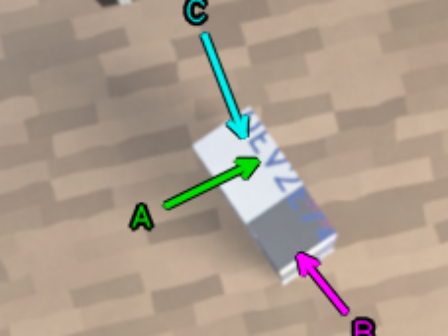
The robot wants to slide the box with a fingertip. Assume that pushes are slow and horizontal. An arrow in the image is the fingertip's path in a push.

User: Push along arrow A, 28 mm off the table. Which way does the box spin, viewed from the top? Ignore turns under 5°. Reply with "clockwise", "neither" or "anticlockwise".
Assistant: clockwise
